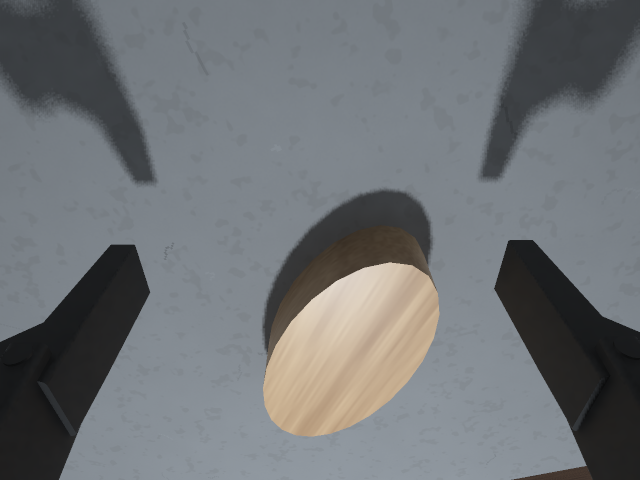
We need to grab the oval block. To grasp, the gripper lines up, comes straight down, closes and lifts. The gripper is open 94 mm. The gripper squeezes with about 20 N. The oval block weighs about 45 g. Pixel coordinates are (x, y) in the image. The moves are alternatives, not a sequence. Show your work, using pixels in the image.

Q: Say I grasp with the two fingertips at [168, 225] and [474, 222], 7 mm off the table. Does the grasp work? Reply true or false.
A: Way in: clear.
The fingers overlap it by 13 mm from their tips.
They only catch its edge, so the first finger pushes it aside.
Answer: false

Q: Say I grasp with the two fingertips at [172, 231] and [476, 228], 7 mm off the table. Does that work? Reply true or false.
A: Way in: clear.
The fingers overlap it by 13 mm from their tips.
They only catch its edge, so the first finger pushes it aside.
Answer: false

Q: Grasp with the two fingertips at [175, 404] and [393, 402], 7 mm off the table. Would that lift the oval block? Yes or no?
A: Way in: clear.
The fingers overlap it by 13 mm from their tips.
They meet a corner or a slope.
That's too steep for friction to hold.
Answer: No

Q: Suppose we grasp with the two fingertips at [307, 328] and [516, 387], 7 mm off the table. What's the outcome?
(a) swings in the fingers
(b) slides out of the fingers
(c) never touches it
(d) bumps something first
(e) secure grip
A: Way in: a finger hits the oval block at [281, 367].
Answer: d

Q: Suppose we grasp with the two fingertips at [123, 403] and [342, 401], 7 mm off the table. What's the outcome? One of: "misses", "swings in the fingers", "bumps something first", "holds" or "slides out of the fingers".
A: Way in: a finger hits the oval block at [344, 417].
Answer: bumps something first

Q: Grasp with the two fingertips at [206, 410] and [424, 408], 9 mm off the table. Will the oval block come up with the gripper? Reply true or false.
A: Way in: clear.
The fingers overlap it by 12 mm from their tips.
They meet a corner or a slope.
That's too steep for friction to hold.
Answer: false
